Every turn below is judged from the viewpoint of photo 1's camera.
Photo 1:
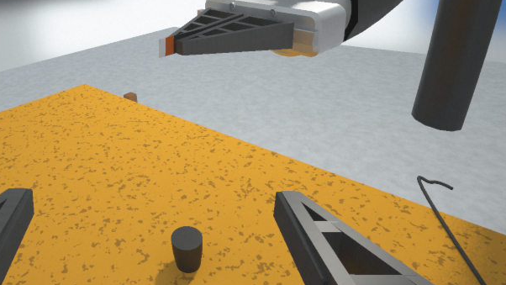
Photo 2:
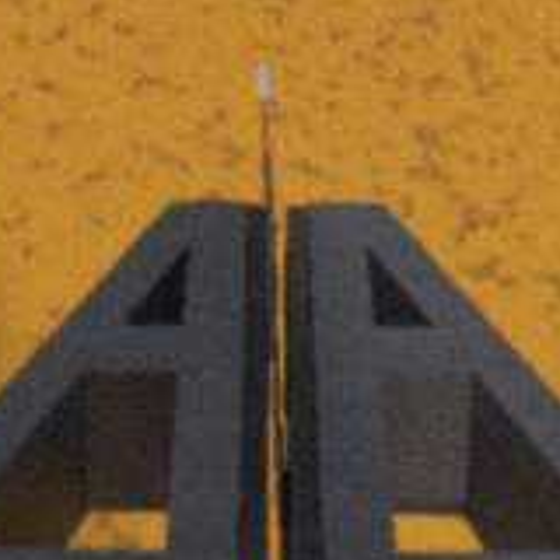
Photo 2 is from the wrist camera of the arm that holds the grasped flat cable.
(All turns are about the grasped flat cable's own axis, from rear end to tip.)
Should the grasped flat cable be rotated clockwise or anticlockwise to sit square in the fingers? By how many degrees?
anticlockwise, 4°
